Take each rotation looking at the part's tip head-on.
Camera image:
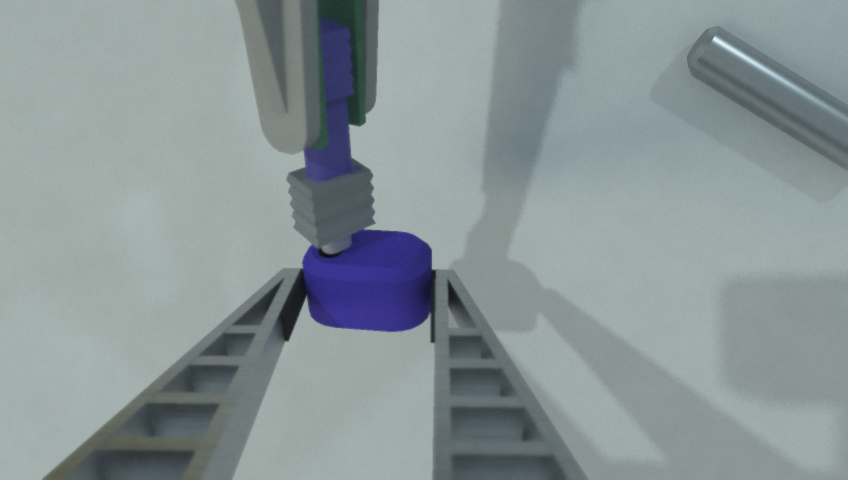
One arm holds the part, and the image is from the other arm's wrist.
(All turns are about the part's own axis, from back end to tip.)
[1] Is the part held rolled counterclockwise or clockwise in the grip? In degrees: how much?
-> 24° counterclockwise

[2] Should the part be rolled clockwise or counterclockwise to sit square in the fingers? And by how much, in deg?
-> 24° clockwise

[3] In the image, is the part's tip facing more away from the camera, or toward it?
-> away
